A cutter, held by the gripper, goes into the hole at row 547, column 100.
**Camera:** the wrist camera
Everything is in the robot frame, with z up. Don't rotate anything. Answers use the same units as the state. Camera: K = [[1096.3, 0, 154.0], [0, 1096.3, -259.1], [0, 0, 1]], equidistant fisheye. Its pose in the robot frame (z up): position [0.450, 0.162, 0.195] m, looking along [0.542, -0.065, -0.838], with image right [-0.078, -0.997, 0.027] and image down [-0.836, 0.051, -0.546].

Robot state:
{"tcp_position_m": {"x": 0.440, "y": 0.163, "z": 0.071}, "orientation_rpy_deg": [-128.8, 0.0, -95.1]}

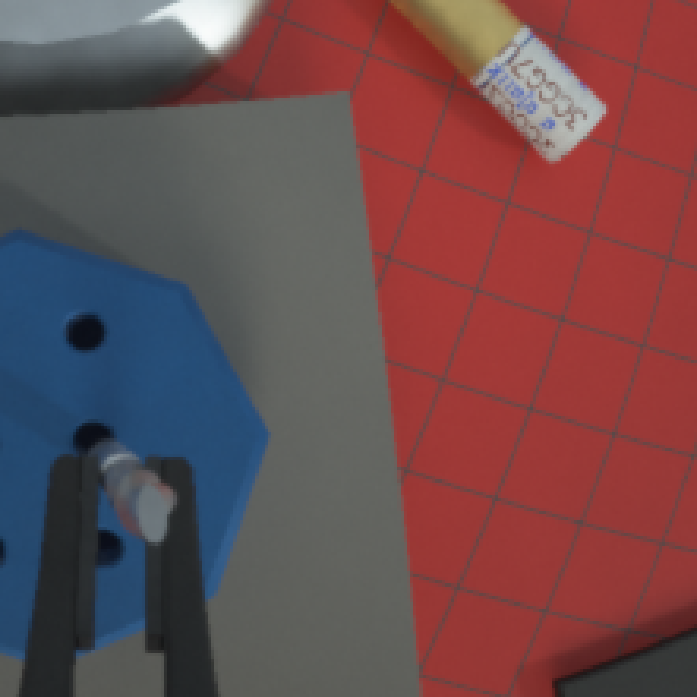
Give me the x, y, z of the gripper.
{"x": 0.440, "y": 0.163, "z": 0.071}

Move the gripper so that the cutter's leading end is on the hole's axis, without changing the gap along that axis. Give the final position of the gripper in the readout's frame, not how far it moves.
{"x": 0.427, "y": 0.165, "z": 0.071}

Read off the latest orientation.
[-128.8, 0.0, -95.1]
